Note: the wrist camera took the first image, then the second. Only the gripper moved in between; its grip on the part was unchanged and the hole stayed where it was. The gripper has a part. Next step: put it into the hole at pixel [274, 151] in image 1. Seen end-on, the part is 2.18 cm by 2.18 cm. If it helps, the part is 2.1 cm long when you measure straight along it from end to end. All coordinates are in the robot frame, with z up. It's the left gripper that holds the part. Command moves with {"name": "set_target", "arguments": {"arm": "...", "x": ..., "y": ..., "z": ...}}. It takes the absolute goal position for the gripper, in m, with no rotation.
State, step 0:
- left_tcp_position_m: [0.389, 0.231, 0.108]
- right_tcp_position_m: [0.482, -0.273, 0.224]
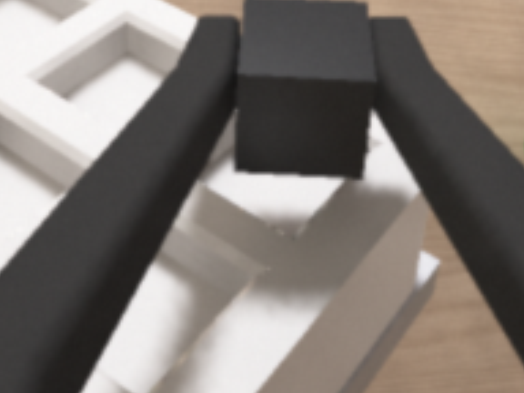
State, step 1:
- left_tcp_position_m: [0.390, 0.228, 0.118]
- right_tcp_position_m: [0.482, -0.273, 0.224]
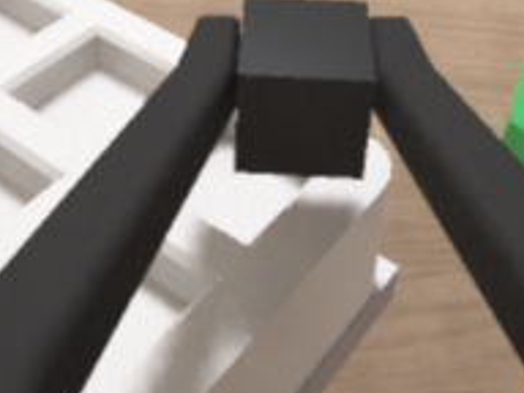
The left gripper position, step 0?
[0.389, 0.231, 0.108]
